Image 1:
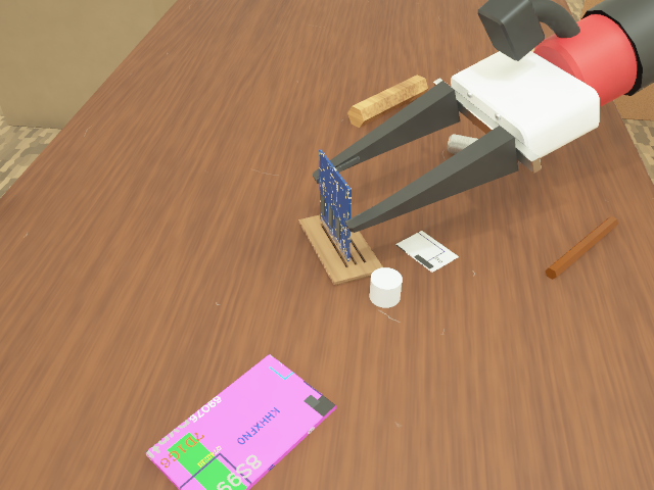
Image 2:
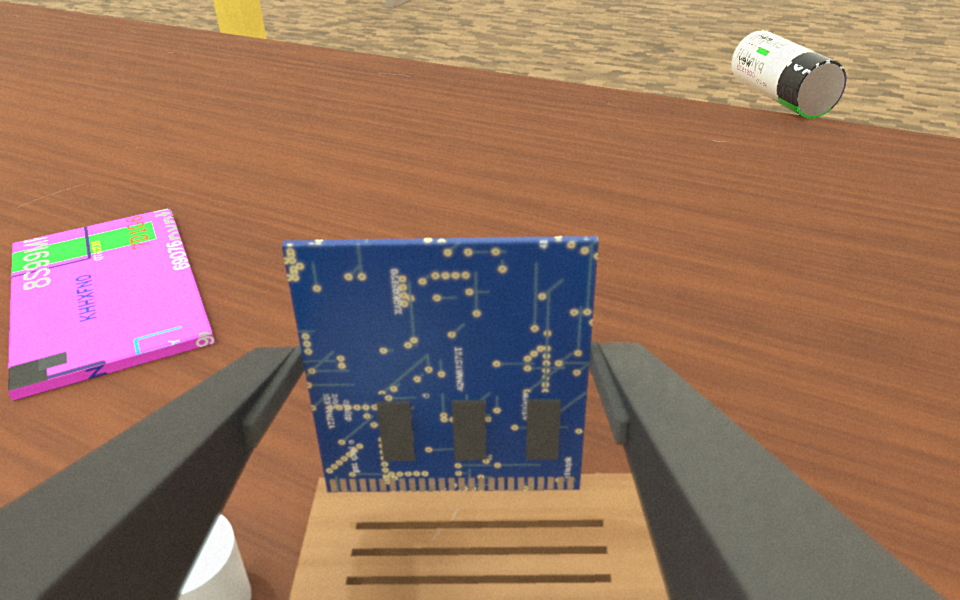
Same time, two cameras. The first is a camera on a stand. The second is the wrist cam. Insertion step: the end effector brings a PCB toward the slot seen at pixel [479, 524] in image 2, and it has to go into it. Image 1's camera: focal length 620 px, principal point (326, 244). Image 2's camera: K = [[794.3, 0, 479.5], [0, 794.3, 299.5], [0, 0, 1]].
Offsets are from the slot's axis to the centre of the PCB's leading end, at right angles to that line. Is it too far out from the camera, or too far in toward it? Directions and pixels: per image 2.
Too far out from the camera, 2.0 mm.
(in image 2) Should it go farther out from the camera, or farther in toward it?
Farther in toward the camera, 2.0 mm.
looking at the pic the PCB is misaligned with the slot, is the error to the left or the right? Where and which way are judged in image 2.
to the left
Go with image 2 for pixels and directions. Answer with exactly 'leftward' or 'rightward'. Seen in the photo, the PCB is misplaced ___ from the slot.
leftward
